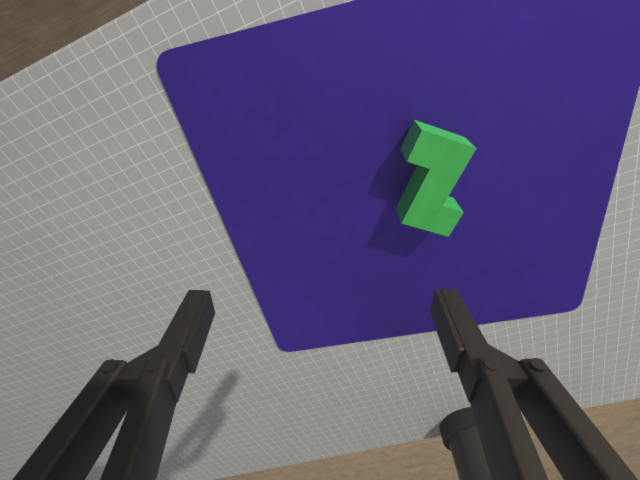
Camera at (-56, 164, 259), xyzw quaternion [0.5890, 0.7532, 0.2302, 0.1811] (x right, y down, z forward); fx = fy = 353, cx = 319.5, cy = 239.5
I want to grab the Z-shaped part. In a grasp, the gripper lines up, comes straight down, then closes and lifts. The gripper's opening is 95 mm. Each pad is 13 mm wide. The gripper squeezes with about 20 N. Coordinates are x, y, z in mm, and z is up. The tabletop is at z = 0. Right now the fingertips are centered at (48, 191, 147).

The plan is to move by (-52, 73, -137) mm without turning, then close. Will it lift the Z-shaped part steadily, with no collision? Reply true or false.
false

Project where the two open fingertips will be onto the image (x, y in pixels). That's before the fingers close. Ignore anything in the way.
(372, 130) and (508, 129)
